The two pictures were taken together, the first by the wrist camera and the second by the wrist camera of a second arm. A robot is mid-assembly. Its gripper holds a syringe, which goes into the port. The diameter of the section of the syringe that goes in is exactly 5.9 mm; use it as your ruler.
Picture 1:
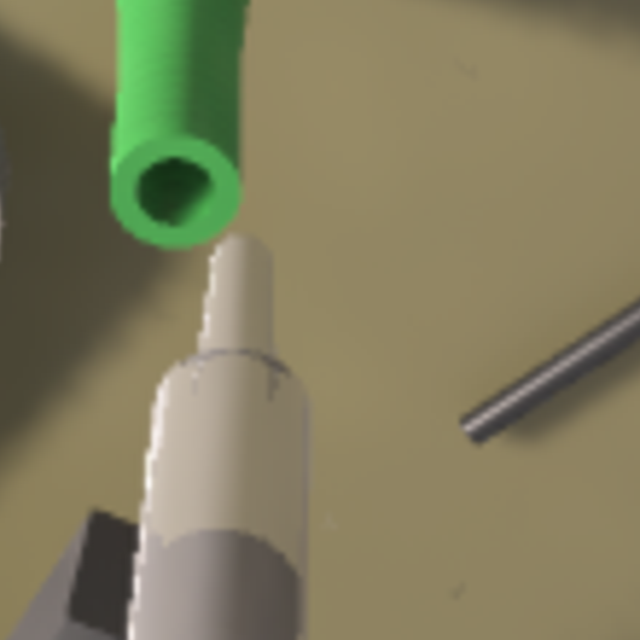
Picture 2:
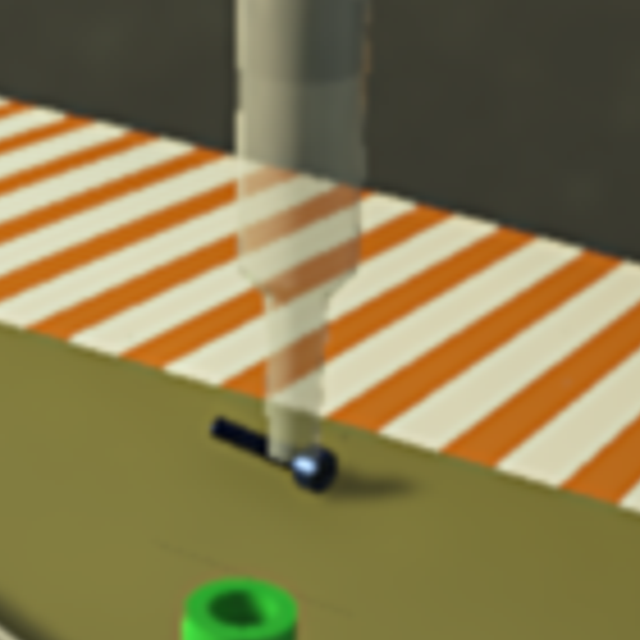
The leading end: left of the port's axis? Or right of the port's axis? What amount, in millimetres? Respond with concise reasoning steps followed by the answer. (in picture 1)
Leading end at (243, 259), port at (175, 192)
Gap along the axis ≈ 15.2 mm
Pushed straight in, it lands at (242, 160)
Its miss has a component of 67.1 px right
Scale that way ≈ 11.76 px/mm
Offset = 67.1 / 11.76 = 5.7 mm
Answer: 5.7 mm right

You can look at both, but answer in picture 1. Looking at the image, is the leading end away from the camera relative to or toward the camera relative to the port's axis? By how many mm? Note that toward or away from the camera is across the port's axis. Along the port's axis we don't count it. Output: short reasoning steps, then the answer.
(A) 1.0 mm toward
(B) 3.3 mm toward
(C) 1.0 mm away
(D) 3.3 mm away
Picture 1: leading end at (243, 259), port at (175, 192)
Picture 2: leading end at (293, 450), port at (241, 608)
Let g be the gap along the axis, d the offset away from picture 1's camera, and s the offset to the right in picture 1
s ≈ 5.7 mm
In picture 1 it looks 5.1 mm out along the axis: 0.53 g + 0.85 d - 0.02 s = 5.1
In picture 2 it looks 15.4 mm out along the axis: 0.84 g - 0.52 d + 0.17 s = 15.4
Solving: g = 15.1 mm, d = -3.3 mm
Answer: B

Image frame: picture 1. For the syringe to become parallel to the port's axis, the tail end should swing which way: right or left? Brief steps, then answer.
Leading end at (243, 259)
30 mm back along its center line: (226, 507)
If it were straight, that would be at (245, 505)
The difference has a component of 18.5 px left
At about 14.85 px/mm, that's 18.5 / 14.85 = 1.2 mm
Its tail end leans asin(1.2 / 30) = 2° that way, so its leading end points right
Answer: Right

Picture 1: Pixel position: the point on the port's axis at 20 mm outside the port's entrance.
(169, 327)

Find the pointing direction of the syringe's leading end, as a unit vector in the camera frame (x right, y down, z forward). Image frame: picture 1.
[0.04, -0.55, 0.84]

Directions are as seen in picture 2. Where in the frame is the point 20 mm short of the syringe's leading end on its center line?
(298, 258)

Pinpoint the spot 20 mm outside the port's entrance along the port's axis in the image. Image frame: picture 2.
(249, 427)

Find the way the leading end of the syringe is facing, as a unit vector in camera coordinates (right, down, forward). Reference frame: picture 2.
[-0.05, 0.88, 0.48]

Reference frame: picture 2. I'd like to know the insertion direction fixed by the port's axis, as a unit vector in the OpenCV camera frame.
[-0.09, 0.88, 0.46]

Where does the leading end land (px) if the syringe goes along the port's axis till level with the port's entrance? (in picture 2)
(285, 583)
